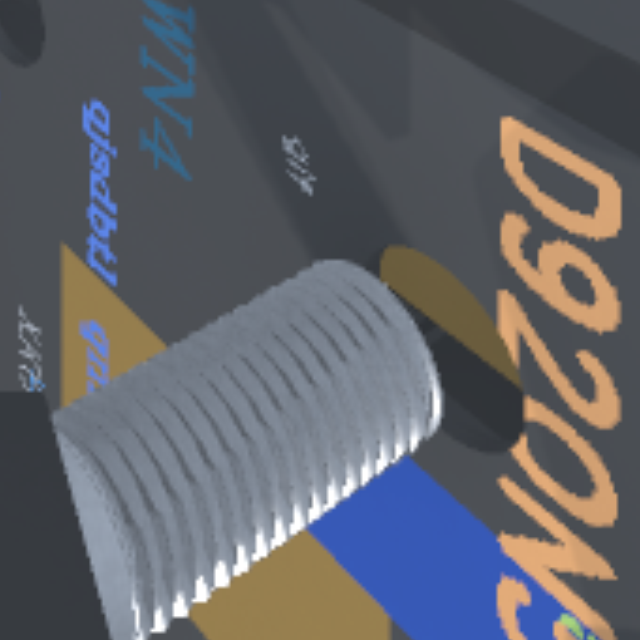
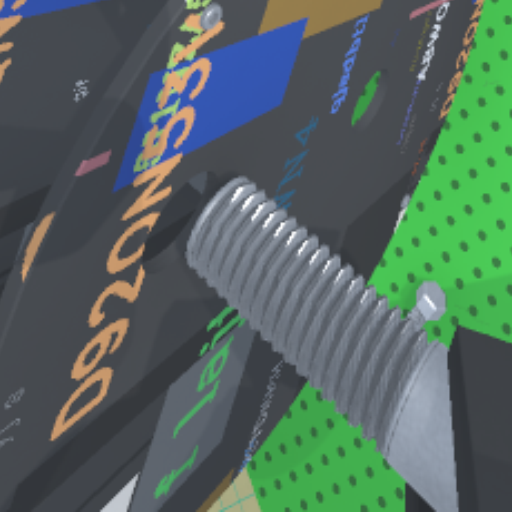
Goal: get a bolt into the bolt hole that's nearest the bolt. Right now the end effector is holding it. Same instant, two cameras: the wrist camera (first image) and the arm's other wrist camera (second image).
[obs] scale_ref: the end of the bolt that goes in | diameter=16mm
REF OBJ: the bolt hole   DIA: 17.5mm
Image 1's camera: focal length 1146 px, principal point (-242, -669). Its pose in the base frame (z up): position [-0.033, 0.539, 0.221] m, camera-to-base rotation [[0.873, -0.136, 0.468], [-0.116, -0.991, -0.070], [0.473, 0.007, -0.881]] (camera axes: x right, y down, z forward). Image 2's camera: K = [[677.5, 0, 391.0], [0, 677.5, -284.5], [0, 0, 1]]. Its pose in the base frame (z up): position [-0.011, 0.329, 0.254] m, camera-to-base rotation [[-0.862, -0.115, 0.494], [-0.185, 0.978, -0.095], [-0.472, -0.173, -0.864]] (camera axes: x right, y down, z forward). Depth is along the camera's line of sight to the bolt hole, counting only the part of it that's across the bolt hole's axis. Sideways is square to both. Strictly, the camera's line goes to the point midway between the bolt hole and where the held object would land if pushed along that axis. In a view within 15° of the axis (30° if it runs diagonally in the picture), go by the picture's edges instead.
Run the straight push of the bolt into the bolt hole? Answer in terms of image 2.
No. Move the bolt 3.9 mm toward the bottom of the picture and 2.2 mm toward the viewer. Then push it straight in.
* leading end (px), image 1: (374, 345)
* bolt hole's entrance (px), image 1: (438, 345)
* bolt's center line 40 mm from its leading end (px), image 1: (100, 519)
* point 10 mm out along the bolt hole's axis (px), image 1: (380, 386)
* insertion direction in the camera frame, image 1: [0.88, 0.00, 0.47]
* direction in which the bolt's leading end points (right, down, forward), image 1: [0.88, 0.02, 0.47]
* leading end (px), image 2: (217, 218)
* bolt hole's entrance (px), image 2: (181, 221)
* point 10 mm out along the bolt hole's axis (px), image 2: (220, 256)
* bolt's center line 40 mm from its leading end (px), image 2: (396, 382)
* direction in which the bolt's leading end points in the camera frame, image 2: [-0.82, -0.26, 0.50]
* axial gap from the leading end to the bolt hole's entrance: 4.6 mm
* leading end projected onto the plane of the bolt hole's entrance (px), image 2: (200, 203)
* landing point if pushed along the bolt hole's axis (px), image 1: (400, 327)
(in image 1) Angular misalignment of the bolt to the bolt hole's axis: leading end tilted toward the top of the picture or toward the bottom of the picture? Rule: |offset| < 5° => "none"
none
